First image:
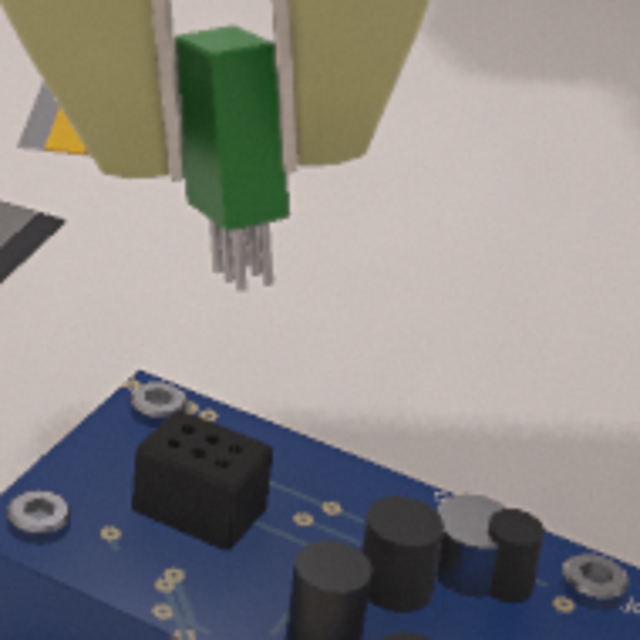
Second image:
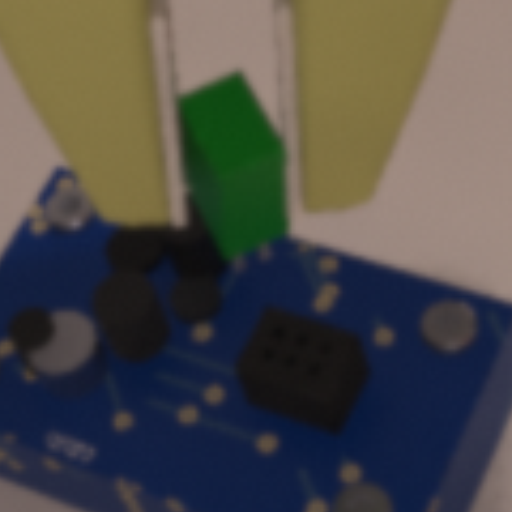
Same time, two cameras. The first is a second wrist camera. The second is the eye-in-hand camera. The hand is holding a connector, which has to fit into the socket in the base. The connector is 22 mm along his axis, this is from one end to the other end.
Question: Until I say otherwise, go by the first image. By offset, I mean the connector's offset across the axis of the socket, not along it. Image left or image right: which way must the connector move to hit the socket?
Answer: Image left

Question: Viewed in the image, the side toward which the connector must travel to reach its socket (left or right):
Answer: Left

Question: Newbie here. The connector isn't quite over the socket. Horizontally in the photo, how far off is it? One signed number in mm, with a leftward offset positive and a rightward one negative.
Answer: -2 mm

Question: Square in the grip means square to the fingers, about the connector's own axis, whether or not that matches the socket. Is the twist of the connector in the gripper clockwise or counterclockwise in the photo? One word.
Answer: counterclockwise

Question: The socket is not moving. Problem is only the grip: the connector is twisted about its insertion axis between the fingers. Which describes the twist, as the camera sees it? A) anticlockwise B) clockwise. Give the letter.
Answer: A

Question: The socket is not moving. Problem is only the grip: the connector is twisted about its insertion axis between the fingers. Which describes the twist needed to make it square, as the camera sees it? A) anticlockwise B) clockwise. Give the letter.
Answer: B

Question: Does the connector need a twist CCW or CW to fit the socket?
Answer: It needs a 38° twist CCW.

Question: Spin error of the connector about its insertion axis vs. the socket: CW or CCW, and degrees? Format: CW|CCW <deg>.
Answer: CW 38

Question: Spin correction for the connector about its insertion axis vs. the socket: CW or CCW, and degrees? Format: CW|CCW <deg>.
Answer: CCW 38

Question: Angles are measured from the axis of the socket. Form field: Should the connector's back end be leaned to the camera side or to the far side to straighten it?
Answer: The back end should be leaned 9° to the camera side.

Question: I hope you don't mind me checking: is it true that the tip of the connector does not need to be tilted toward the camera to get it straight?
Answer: Yes

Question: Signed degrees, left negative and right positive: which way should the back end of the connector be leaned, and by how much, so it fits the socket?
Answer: +10°

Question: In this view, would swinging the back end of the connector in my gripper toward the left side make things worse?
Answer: Yes

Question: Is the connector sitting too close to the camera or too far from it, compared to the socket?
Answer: Too close
